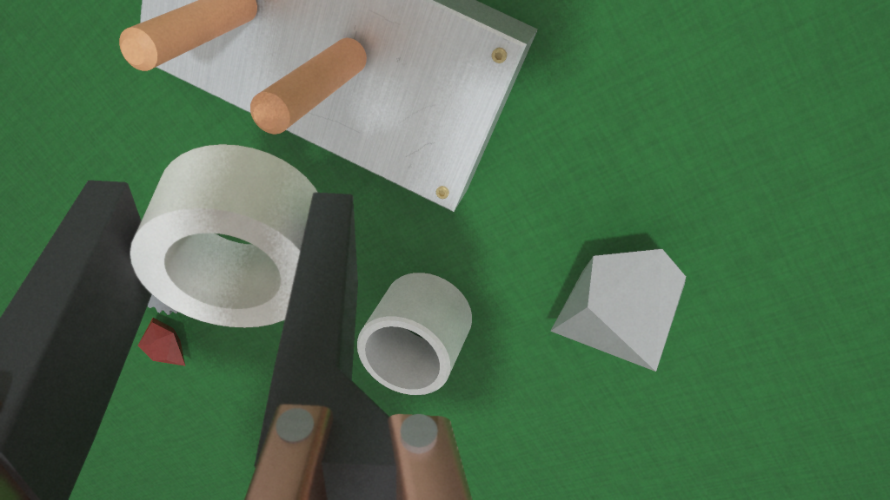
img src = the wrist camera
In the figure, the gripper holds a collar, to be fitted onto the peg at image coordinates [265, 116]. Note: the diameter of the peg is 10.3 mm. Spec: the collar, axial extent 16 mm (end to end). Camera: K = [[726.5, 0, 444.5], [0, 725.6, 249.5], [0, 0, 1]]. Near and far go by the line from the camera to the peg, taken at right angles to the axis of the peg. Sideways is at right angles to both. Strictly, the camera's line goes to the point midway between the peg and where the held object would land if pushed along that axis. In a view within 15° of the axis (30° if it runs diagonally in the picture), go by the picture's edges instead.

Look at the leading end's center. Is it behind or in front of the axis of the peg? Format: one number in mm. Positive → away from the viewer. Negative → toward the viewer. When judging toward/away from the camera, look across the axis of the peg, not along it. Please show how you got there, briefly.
Leading end at (243, 208), peg at (265, 116)
Gap along the axis ≈ 36.7 mm
Pushed straight on, it lands at (327, 134)
Its miss has a component of 36.0 px toward the viewer
Scale that way ≈ 3.5 px/mm
Offset = 36.0 / 3.5 = 10.3 mm
So: -10.3

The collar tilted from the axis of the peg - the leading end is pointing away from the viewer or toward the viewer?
away

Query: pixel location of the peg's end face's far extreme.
(257, 123)

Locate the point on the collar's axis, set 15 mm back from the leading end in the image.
(224, 267)

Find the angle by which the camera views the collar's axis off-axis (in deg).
46 degrees

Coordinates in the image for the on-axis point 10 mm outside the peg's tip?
(243, 132)

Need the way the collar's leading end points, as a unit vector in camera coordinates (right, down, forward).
[0.03, -0.73, 0.69]

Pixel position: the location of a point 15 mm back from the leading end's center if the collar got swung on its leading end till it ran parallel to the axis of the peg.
(197, 248)
